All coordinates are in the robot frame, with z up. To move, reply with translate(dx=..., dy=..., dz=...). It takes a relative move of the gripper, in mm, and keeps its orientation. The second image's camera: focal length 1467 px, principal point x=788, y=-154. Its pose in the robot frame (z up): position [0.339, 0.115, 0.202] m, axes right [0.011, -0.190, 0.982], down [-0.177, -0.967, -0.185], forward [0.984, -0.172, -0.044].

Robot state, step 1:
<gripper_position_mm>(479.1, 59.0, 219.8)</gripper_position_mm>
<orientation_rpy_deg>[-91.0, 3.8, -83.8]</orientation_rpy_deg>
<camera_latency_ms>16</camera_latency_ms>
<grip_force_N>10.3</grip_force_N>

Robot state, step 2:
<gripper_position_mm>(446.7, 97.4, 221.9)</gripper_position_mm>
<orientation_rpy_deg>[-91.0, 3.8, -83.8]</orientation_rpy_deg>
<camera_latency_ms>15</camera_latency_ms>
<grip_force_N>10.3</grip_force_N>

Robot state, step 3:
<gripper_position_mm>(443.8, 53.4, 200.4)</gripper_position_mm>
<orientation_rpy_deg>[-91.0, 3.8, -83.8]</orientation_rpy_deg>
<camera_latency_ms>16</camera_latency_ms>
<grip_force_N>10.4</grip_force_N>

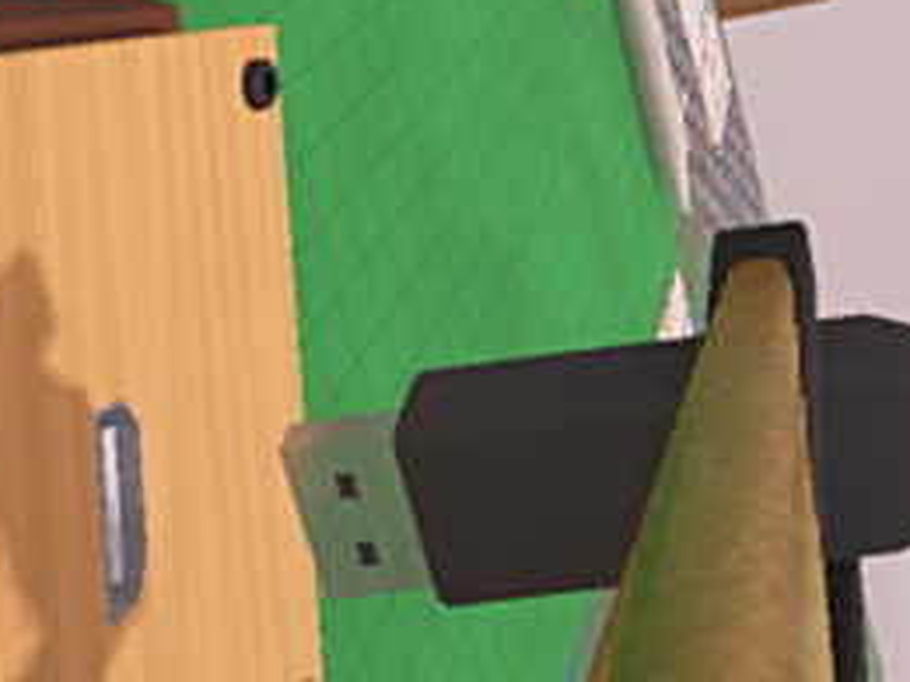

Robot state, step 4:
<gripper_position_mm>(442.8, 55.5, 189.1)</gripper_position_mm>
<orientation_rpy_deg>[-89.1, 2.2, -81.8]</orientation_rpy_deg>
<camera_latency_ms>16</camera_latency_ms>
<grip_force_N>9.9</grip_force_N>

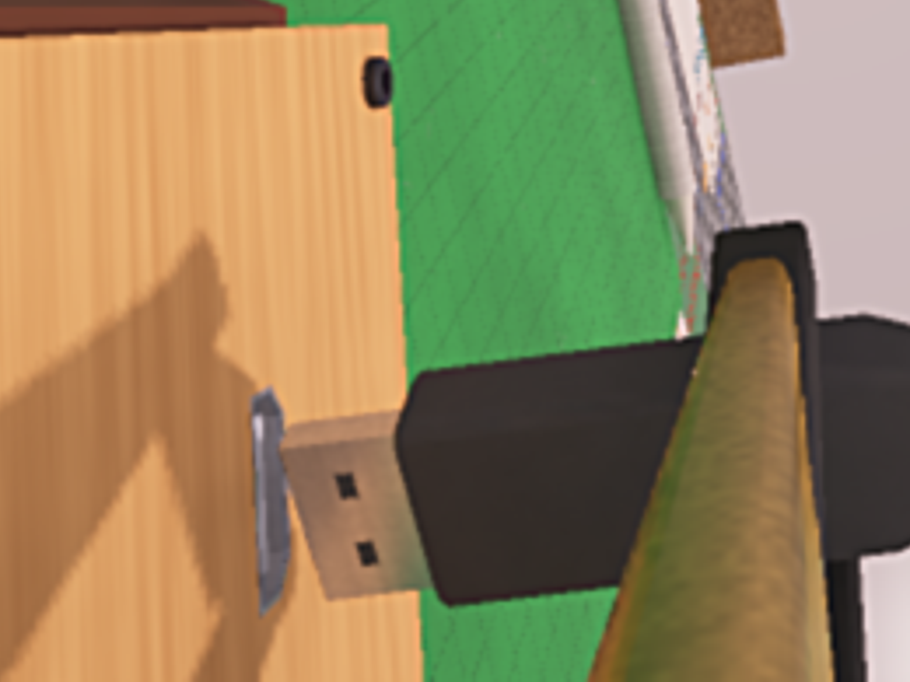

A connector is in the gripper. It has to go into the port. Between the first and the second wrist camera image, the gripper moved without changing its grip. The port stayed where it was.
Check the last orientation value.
[-89.1, 2.2, -81.8]
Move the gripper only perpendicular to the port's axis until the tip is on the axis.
translate(dx=-0.1, dy=1.1, dz=0.1)
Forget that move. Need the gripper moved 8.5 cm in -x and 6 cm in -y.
translate(dx=-85.0, dy=-60.0, dz=0.0)
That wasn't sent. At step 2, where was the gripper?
(446.7, 97.4, 221.9)
